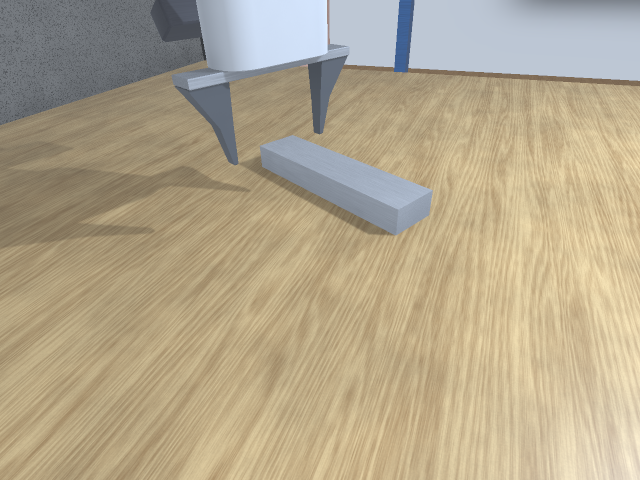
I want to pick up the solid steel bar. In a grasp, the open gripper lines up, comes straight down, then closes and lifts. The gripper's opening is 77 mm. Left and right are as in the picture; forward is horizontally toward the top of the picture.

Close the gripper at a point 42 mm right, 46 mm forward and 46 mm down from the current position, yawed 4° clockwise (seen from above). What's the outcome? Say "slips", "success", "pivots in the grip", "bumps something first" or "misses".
success
